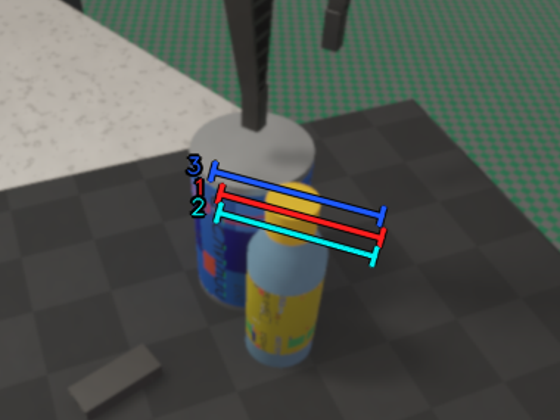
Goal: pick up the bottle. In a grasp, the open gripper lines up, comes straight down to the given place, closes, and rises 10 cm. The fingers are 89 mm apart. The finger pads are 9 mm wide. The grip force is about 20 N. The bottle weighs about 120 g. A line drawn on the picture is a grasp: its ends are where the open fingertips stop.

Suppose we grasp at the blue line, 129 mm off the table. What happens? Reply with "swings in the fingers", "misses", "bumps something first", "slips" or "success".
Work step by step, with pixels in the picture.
Open fingertips: (213, 171) and (381, 216)
Way in: clear.
Between the pads: nothing. They close 7 mm short of it.
Answer: misses
